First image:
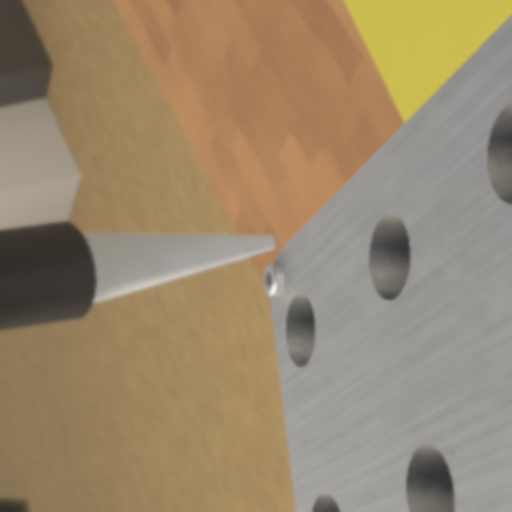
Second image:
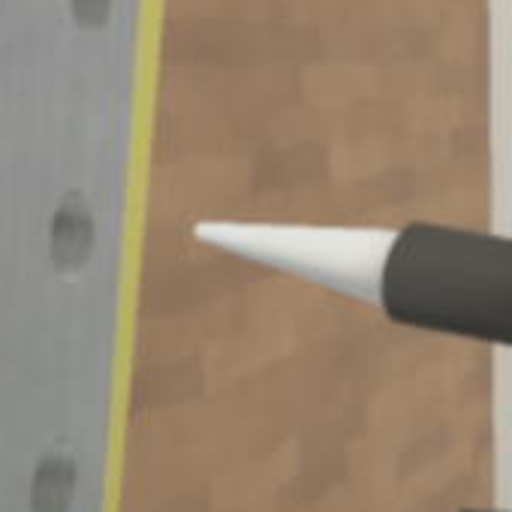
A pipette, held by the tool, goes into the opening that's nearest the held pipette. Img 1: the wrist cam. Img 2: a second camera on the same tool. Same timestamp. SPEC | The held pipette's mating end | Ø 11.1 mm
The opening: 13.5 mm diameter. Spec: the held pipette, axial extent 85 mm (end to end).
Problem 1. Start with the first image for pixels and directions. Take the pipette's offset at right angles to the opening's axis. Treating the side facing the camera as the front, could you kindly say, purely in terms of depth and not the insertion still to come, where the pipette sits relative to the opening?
Behind it
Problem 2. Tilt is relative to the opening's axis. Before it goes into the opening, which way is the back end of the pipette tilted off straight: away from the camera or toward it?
The back end is tilted 12.3° toward the camera.
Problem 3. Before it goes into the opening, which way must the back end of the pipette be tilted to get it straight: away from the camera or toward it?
The back end must be tilted 12.3° away from the camera.
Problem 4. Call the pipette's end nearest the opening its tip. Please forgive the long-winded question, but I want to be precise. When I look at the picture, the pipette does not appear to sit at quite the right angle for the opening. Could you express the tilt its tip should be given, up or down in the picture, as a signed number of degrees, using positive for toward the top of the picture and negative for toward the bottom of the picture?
-9.8°
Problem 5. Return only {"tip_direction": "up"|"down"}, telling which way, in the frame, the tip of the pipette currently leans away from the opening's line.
{"tip_direction": "up"}
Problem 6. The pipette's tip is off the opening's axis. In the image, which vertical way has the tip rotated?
Up
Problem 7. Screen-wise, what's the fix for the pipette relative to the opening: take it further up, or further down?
Take it further down on the screen.
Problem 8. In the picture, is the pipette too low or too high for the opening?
It's too high in the picture.
